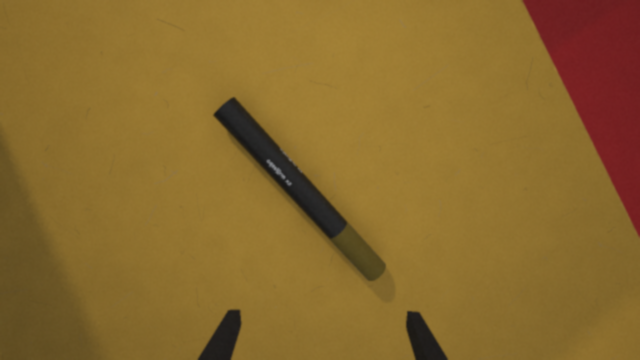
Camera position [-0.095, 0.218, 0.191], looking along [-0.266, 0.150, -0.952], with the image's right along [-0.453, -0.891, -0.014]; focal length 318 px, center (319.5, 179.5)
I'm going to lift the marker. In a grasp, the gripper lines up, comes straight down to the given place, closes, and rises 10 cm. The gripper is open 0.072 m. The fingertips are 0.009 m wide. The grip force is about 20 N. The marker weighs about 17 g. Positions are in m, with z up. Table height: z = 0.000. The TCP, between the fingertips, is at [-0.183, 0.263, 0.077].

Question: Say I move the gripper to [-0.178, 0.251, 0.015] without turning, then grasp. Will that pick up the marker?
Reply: No.

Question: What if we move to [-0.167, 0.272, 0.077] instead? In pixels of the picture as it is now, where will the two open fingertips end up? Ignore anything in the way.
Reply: [203, 296] and [372, 297]

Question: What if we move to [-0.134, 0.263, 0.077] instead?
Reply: [175, 224] and [358, 225]

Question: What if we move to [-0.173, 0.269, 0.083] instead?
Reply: [210, 314] and [385, 316]

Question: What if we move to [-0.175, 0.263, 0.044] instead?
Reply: [248, 261] and [385, 262]

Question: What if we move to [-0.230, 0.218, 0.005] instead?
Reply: [361, 267] and [469, 268]

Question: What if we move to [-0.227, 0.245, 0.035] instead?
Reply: [322, 309] and [444, 310]

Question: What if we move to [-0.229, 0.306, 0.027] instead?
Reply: [240, 337] and [351, 339]

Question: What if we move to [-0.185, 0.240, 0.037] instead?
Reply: [297, 251] and [429, 253]
